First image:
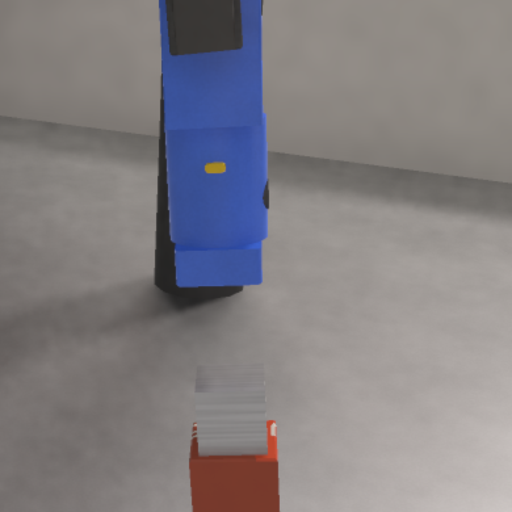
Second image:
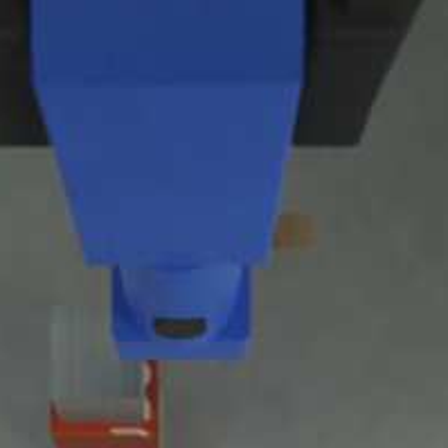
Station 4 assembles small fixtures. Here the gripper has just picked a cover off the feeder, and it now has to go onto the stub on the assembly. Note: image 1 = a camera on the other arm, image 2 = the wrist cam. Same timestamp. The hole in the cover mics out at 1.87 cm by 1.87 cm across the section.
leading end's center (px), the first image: (220, 271)
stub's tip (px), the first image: (230, 377)
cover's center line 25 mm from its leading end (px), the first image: (217, 184)
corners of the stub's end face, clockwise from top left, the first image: (197, 364), (264, 362), (265, 390), (194, 392)
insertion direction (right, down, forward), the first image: [0.10, 0.93, 0.36]
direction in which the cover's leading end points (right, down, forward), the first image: [0.08, 0.92, 0.38]
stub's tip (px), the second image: (96, 351)
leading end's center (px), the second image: (182, 293)
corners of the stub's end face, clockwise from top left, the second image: (50, 305), (142, 305), (142, 398), (50, 398)
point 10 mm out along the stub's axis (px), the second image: (92, 333)
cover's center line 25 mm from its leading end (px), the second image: (179, 230)
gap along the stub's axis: 24.7 mm
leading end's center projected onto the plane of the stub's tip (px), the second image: (180, 342)
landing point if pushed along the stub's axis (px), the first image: (224, 353)
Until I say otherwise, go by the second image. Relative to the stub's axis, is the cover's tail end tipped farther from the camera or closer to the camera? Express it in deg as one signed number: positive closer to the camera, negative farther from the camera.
1
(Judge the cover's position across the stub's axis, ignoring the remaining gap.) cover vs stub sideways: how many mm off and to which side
17.1 mm, right
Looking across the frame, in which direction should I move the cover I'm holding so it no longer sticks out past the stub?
To the left.
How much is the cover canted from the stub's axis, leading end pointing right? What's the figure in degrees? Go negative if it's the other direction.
2
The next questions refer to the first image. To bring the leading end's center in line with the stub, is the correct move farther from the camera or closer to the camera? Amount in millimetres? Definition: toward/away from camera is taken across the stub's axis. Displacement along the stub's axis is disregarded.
17.1 mm closer
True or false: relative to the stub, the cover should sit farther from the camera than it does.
False
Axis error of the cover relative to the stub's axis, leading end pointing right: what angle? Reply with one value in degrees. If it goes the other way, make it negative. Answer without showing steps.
-1
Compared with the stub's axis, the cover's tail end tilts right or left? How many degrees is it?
1 degree right
